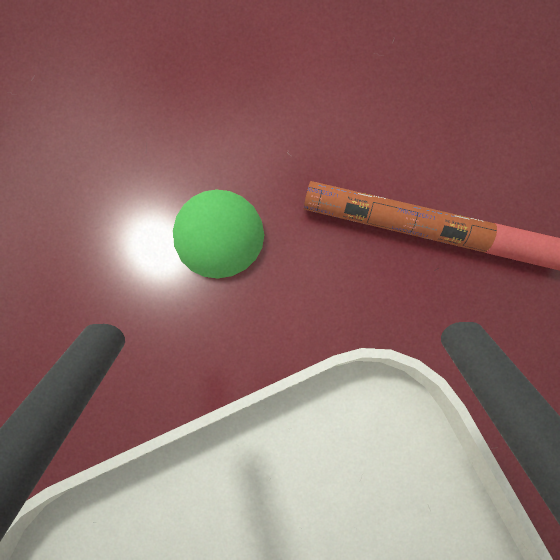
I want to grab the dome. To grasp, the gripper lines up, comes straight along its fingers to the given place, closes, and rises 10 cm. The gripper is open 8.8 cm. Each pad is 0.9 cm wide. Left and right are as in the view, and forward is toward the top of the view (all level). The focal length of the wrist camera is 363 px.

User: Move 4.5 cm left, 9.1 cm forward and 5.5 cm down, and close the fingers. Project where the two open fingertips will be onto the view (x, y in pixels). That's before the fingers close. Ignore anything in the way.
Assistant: (107, 174) and (280, 173)

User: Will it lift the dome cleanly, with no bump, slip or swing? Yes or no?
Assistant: No
